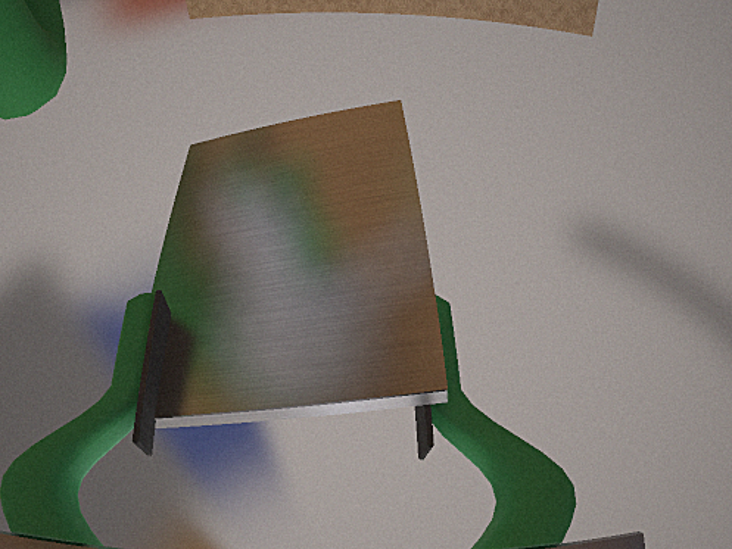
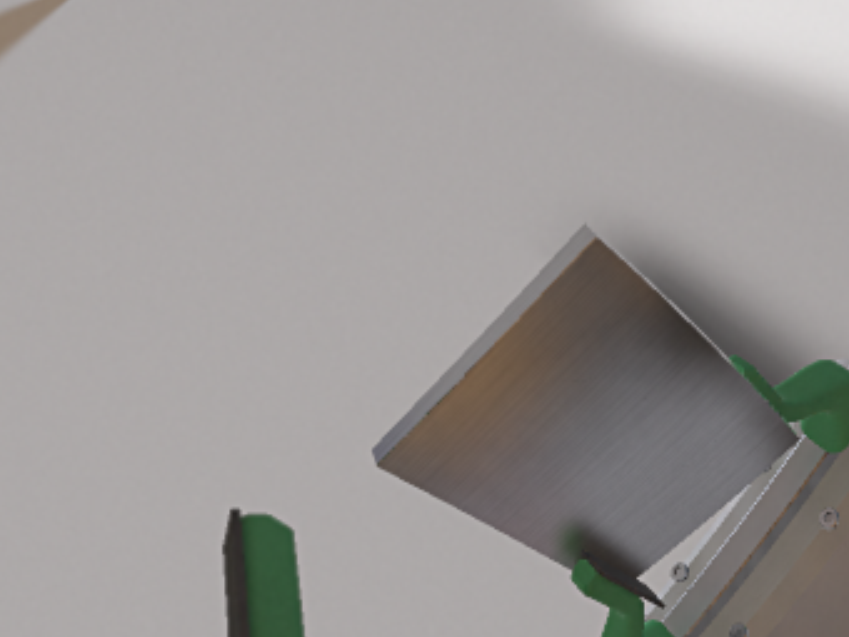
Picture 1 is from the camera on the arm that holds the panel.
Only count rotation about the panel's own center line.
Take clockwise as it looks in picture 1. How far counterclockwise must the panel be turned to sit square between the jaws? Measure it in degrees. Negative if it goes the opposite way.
-15
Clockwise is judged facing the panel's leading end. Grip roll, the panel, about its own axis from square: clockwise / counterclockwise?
clockwise
